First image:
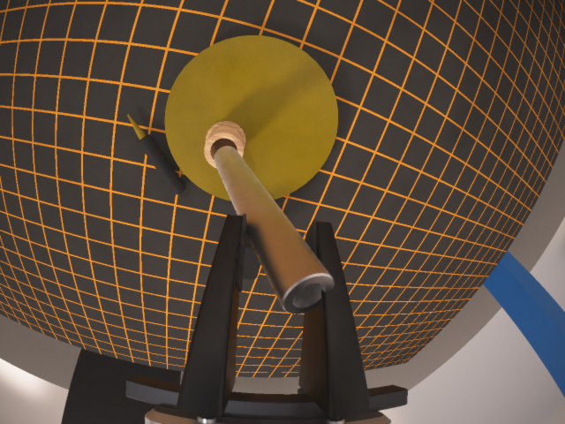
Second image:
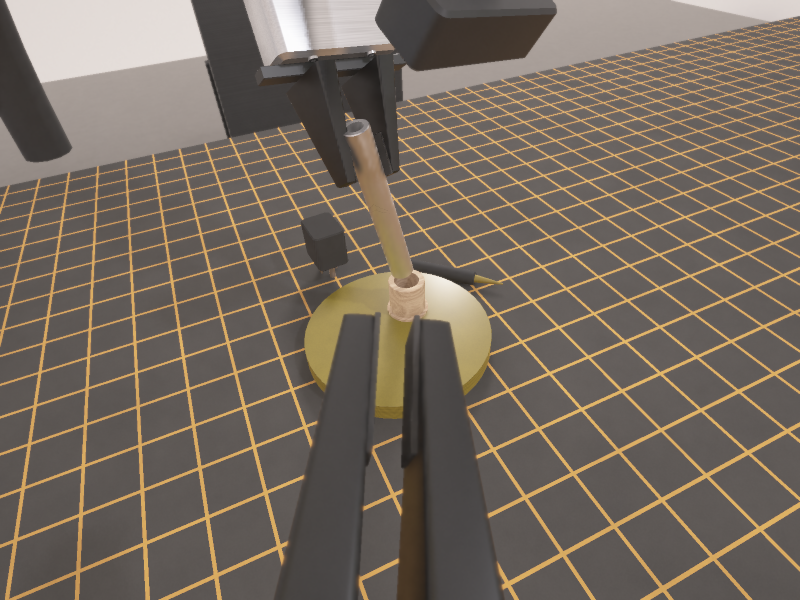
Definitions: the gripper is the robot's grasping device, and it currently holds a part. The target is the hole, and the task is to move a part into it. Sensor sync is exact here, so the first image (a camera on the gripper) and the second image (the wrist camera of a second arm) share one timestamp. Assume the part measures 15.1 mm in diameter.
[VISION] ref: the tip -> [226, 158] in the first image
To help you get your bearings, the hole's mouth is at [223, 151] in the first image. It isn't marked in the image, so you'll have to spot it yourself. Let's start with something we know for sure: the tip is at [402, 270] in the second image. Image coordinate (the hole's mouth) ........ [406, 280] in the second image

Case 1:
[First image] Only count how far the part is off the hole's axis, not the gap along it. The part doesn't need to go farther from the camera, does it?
No, it doesn't.

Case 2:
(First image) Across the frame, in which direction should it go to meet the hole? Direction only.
left

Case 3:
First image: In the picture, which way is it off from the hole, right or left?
right
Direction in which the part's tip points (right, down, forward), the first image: [-0.37, -0.49, 0.79]
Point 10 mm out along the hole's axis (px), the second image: [405, 268]
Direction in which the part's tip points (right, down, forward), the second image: [0.22, 0.63, 0.75]
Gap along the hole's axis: 0.9 cm
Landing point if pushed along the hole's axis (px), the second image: [402, 280]
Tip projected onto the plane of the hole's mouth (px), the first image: [227, 153]
